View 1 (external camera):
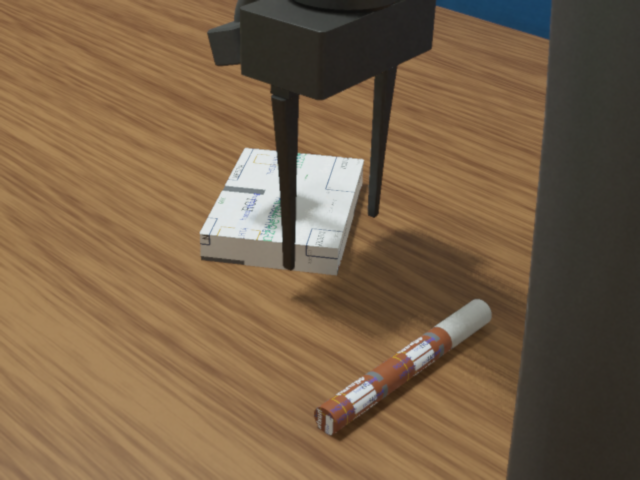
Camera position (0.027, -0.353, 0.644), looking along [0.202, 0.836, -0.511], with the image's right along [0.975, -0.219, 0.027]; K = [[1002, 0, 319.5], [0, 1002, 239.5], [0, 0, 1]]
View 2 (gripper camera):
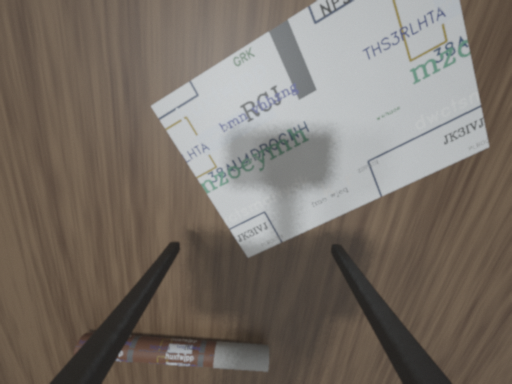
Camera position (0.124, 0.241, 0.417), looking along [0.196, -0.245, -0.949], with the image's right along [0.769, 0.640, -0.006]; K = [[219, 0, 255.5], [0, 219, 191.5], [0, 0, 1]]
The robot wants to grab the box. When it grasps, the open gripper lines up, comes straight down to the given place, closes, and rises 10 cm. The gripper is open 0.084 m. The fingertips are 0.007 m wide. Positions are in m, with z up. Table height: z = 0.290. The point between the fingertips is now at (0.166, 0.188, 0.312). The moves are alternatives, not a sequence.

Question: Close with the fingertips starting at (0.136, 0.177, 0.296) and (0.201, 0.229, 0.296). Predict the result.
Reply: It slips out as the fingers close.

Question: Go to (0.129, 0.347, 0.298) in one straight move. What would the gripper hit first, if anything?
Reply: The box
